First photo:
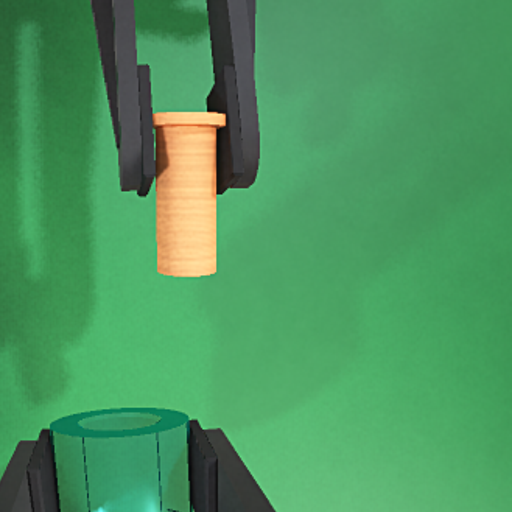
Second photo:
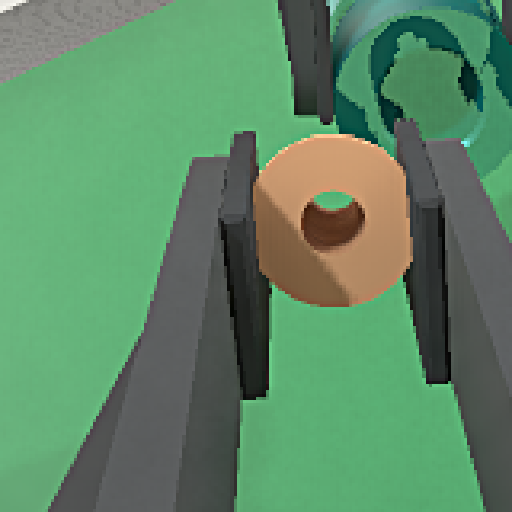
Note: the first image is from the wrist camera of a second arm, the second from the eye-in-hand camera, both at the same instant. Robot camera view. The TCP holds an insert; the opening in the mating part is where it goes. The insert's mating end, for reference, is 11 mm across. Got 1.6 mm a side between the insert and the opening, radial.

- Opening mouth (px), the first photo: [119, 420]
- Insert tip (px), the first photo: [186, 270]
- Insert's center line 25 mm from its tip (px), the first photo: [185, 135]
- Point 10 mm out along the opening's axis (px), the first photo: [115, 368]
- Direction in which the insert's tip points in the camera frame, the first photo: [0.02, 0.95, 0.32]
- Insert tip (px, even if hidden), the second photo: [333, 184]
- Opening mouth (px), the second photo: [432, 103]
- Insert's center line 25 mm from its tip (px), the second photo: [333, 216]
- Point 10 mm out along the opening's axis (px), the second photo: [441, 126]
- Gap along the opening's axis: 27.4 mm
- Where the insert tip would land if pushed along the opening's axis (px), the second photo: [326, 110]
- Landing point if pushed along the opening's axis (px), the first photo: [193, 415]
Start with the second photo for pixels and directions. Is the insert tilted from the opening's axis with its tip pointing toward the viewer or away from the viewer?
Away
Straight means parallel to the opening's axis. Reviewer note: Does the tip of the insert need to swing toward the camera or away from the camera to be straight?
The tip needs to swing 14.7° toward the camera.
